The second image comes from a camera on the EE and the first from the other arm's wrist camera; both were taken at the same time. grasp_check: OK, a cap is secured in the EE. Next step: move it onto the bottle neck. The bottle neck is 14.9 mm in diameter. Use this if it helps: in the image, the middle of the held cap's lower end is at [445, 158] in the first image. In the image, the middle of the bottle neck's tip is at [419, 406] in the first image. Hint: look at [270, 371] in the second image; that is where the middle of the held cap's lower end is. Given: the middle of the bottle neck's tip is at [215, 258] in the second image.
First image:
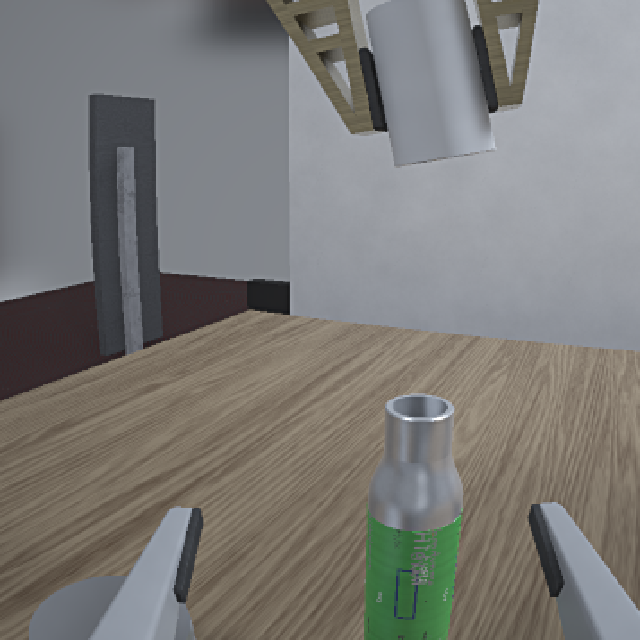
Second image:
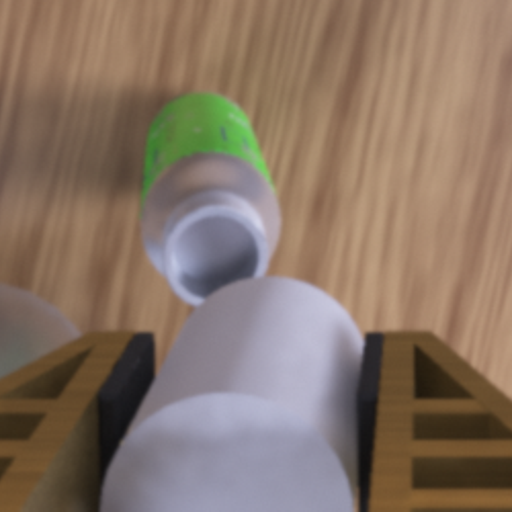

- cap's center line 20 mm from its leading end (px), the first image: [426, 61]
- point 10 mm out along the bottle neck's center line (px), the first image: [421, 362]
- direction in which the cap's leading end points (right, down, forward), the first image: [0.19, 0.97, 0.14]
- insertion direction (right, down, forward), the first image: [0.00, 0.99, 0.16]
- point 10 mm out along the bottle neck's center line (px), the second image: [218, 276]
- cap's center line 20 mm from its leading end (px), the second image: [245, 453]
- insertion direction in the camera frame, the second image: [-0.17, -0.08, 0.98]
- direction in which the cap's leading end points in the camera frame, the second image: [0.01, -0.11, 0.99]
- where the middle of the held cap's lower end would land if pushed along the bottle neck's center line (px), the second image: [243, 248]
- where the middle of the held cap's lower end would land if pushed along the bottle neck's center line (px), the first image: [438, 405]
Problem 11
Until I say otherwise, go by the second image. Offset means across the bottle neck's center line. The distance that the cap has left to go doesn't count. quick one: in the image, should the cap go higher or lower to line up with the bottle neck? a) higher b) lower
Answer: b
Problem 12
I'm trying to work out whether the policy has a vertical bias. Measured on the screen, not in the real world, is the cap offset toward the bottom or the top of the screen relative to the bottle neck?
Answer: Top
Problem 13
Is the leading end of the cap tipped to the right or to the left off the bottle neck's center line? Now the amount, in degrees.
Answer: right, 11 deg
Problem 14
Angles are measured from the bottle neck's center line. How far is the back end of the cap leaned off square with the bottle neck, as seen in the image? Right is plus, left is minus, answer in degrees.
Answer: -11°
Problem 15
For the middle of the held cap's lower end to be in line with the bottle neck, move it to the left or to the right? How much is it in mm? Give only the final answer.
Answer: left, 4 mm
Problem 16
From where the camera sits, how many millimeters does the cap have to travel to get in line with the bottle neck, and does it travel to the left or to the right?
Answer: 4 mm, to the left
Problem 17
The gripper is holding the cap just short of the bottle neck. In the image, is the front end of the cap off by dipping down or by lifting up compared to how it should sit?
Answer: up
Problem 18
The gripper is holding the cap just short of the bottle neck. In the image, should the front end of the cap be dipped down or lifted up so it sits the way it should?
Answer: down
